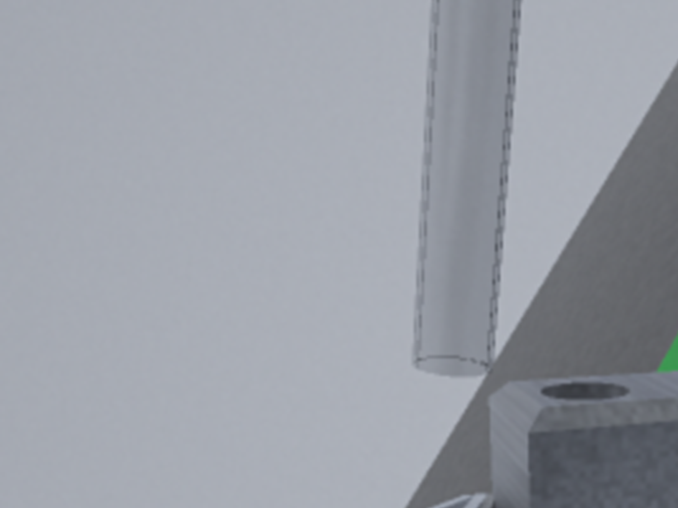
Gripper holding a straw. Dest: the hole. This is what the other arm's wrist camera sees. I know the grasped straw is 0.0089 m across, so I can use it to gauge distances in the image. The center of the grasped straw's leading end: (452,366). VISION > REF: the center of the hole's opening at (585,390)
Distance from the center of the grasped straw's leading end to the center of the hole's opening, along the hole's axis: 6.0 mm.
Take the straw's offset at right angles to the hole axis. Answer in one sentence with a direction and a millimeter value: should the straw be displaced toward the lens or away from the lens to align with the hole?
It should be displaced 14.0 mm away from the lens.

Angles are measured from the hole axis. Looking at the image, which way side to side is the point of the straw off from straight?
Left

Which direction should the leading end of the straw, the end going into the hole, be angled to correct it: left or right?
right
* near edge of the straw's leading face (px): (449,376)
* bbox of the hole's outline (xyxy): [540, 382, 630, 400]
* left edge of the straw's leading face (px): (412,362)
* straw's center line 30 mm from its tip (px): (471,87)
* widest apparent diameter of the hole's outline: 90 px
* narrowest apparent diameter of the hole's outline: 18 px
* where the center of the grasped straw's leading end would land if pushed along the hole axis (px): (455,417)
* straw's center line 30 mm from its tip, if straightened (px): (440,86)
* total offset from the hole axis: 21.1 mm
